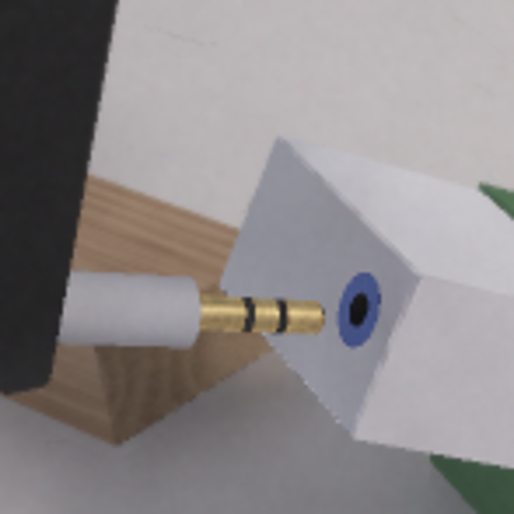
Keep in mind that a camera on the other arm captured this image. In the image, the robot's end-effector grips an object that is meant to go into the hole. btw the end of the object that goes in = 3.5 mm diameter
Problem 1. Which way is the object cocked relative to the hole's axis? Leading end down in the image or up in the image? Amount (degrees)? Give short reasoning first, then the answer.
Leading end at (320, 318)
20 mm back along its center line: (128, 309)
If it were straight, that would be at (142, 277)
The difference has a component of 34.4 px down in the image
At about 10.24 px/mm, that's 34.4 / 10.24 = 3.4 mm
Its tail end leans asin(3.4 / 20) = 10° that way, so its leading end points up in the image
=> up, 10°
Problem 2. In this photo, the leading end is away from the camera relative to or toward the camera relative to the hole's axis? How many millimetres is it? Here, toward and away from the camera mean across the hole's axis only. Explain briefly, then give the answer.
Leading end at (320, 318), hole at (359, 310)
Gap along the axis ≈ 6.0 mm
Pushed straight in, it lands at (370, 329)
Its miss has a component of 14.7 px toward the camera
Scale that way ≈ 5.0 px/mm
Offset = 14.7 / 5.0 = 2.9 mm
=> toward, 2.9 mm
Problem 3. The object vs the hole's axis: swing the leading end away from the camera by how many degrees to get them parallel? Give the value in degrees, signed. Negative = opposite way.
+7
